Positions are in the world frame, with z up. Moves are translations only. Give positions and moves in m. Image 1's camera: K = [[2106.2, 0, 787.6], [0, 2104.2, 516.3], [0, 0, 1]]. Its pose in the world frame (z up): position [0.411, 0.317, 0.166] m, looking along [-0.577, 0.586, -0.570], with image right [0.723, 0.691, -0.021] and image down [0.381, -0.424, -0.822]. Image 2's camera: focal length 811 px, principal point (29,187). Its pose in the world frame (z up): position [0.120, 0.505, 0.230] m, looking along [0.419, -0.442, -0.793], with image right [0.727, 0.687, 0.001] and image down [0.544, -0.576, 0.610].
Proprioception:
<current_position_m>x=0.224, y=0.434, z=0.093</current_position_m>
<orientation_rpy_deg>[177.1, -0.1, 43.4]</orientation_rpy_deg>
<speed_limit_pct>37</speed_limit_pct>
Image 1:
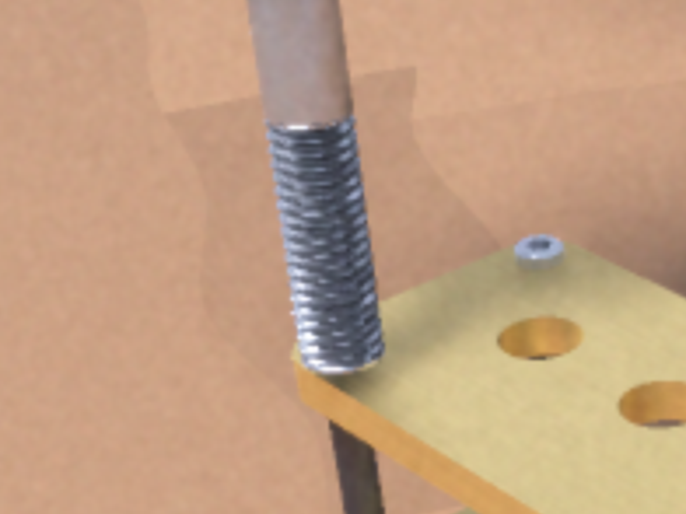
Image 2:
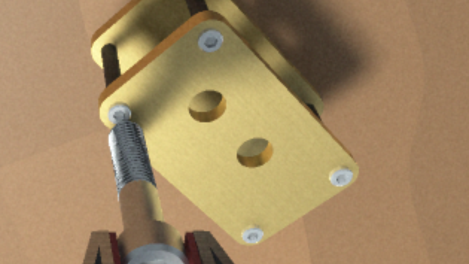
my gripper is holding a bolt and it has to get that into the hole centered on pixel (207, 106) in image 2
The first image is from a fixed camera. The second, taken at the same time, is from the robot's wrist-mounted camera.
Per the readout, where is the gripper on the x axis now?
0.224
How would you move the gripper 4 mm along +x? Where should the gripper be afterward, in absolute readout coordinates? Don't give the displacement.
x=0.228, y=0.434, z=0.093
